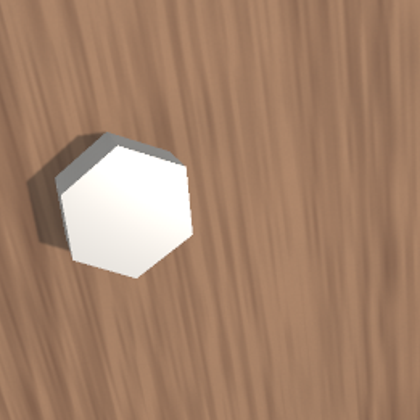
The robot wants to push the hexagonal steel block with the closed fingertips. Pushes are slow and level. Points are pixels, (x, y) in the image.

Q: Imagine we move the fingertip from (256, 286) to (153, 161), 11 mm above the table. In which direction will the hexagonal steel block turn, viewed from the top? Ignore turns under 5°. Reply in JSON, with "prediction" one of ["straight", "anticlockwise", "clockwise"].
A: {"prediction": "anticlockwise"}

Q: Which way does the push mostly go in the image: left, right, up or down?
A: up
